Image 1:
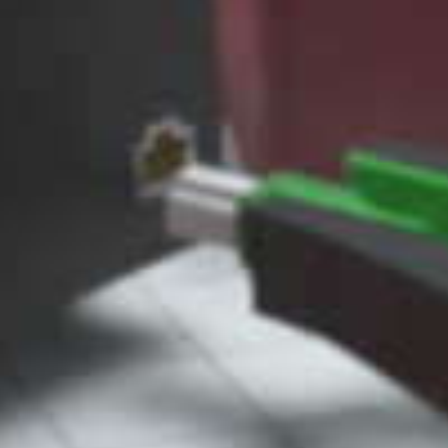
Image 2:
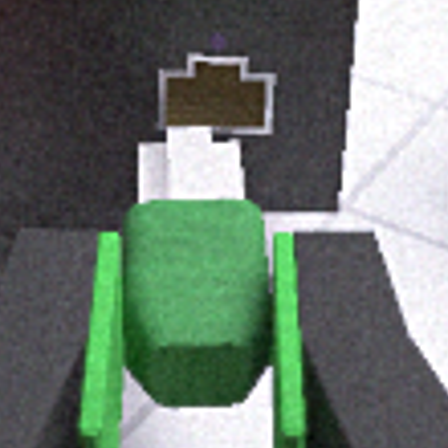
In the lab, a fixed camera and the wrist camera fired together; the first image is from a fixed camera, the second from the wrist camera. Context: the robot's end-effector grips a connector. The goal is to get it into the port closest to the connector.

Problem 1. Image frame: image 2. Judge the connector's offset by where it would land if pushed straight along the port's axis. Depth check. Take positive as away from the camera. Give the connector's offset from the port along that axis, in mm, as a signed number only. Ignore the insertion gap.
+4.5
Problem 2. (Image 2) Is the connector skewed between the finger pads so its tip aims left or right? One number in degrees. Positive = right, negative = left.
-2.8
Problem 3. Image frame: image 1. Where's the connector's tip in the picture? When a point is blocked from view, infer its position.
x=185, y=202
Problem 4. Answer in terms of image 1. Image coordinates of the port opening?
x=164, y=162
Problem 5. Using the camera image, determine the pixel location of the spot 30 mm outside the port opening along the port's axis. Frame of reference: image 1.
x=310, y=201
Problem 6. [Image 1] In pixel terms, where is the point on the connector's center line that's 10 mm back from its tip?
x=236, y=215
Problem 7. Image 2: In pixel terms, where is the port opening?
x=215, y=102
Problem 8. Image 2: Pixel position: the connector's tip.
x=189, y=164
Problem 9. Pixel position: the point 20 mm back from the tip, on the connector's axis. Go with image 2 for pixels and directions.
x=194, y=274
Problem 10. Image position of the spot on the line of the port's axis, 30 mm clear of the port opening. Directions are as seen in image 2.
x=214, y=261
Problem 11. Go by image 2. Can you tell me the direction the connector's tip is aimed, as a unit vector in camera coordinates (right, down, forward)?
[-0.05, -0.45, 0.89]
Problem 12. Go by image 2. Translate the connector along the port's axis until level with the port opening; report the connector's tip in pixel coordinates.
x=190, y=133
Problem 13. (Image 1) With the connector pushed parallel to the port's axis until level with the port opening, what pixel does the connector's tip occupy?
x=155, y=194
